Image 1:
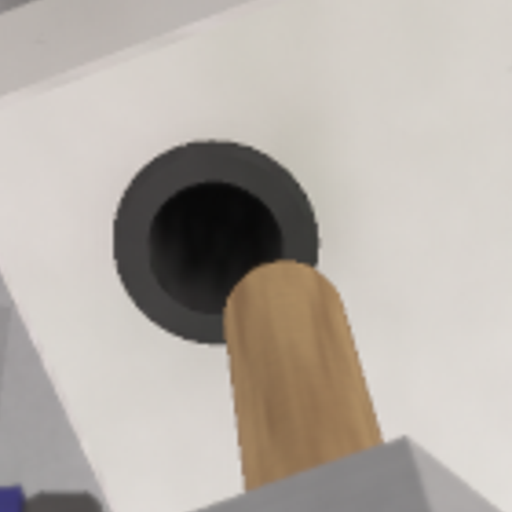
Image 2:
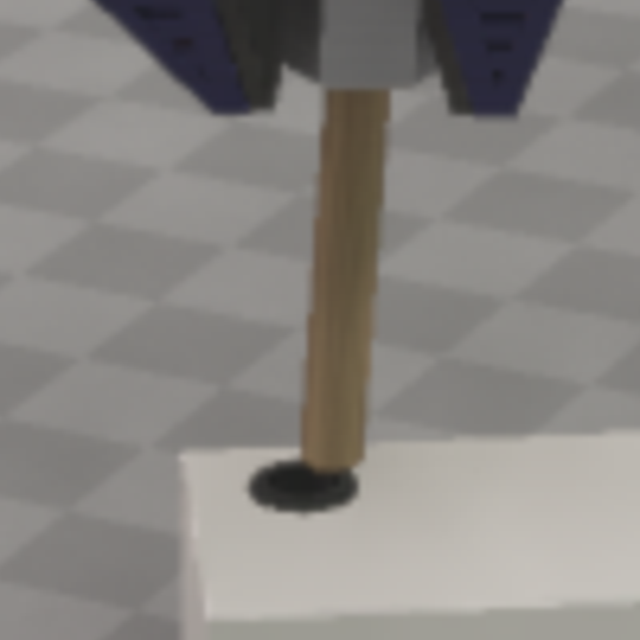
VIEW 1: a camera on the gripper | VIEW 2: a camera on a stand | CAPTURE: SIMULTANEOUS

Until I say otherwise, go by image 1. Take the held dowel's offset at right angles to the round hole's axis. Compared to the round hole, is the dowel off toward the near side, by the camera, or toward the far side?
Toward the far side, 2.2 mm.
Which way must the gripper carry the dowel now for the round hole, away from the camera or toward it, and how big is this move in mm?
Toward the camera, 2.2 mm.
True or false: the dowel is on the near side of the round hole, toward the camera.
False
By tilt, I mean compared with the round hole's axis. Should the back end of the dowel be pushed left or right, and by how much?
Left, 3°
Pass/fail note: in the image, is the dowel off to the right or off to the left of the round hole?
Off to the right
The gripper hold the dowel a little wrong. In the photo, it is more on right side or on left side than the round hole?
Right side
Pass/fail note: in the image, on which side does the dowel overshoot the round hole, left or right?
Right
